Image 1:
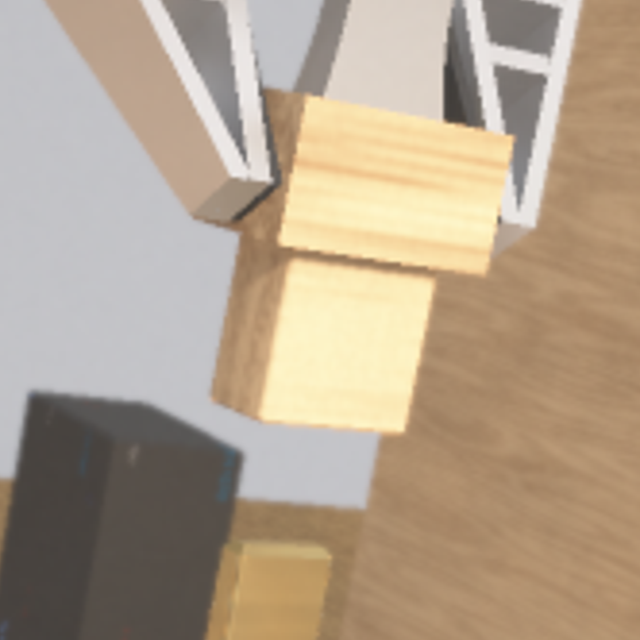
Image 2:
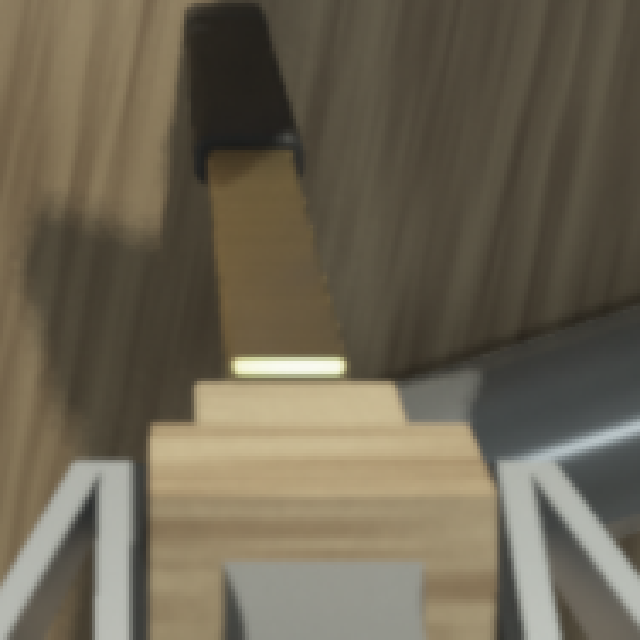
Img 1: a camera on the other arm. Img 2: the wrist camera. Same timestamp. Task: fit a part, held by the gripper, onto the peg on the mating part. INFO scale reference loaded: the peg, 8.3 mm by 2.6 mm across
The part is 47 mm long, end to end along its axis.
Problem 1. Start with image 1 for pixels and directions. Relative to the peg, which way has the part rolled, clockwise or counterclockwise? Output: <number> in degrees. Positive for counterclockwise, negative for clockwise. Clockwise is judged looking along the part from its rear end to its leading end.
0

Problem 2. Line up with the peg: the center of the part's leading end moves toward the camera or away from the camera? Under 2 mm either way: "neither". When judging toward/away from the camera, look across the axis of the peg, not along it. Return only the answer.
neither
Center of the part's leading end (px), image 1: [306, 418]
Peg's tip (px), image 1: [280, 543]
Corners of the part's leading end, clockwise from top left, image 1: [205, 400], [349, 413], [406, 435], [260, 423]
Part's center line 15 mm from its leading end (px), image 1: [348, 207]
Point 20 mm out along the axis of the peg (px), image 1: [333, 266]
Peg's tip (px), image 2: [288, 382]
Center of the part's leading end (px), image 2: [294, 435]
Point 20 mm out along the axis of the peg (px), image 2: [311, 508]
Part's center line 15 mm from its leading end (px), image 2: [312, 538]
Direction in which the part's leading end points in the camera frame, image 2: [0.00, -0.06, 1.00]
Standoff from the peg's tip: 9.2 mm
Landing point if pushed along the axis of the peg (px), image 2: [285, 383]
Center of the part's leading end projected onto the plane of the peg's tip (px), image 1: [282, 543]

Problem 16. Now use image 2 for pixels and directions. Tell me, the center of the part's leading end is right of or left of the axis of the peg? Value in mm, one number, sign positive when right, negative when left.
-0.2
